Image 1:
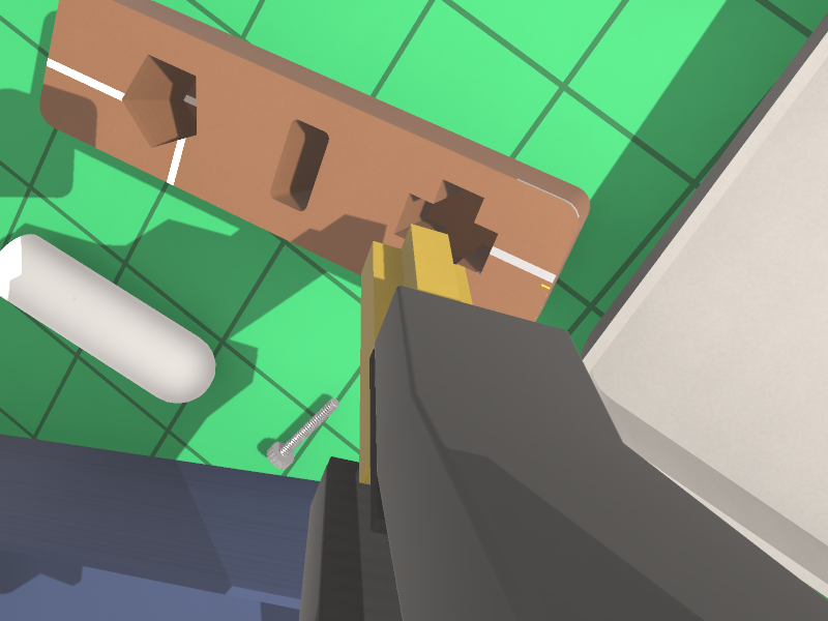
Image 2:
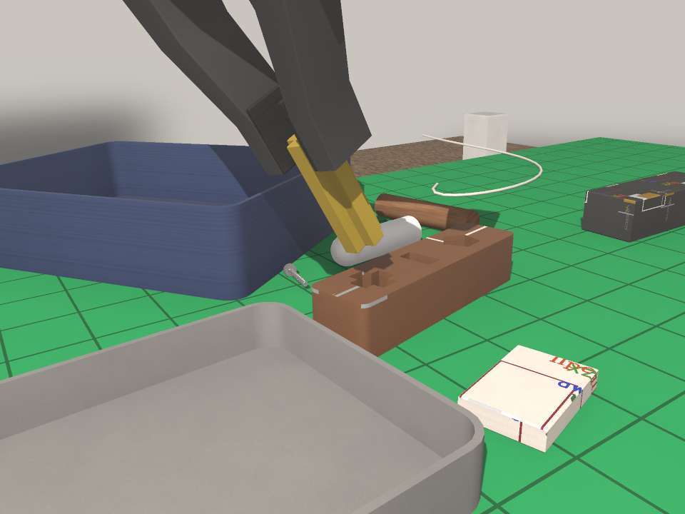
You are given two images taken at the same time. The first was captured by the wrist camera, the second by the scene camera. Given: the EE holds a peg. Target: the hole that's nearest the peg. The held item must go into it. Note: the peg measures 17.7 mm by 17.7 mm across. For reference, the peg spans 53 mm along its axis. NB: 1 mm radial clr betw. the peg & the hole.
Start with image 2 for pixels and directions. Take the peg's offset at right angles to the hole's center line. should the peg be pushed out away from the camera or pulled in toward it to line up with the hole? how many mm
pulled in toward the camera, 2.8 mm
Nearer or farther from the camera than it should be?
farther
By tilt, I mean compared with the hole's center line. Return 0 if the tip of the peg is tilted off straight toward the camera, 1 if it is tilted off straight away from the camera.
1
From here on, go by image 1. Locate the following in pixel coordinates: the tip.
(412, 268)
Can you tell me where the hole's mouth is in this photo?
(445, 233)
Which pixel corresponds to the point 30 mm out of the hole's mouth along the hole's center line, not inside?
(398, 262)
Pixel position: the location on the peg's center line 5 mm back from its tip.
(414, 283)
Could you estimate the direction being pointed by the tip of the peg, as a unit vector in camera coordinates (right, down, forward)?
[-0.06, -0.56, 0.83]
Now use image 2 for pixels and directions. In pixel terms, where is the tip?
(364, 240)
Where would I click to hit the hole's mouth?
(372, 278)
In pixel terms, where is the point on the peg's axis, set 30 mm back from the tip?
(333, 182)
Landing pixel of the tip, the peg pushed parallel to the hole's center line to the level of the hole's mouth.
(364, 276)
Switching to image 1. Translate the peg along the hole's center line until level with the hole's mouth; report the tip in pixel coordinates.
(437, 252)
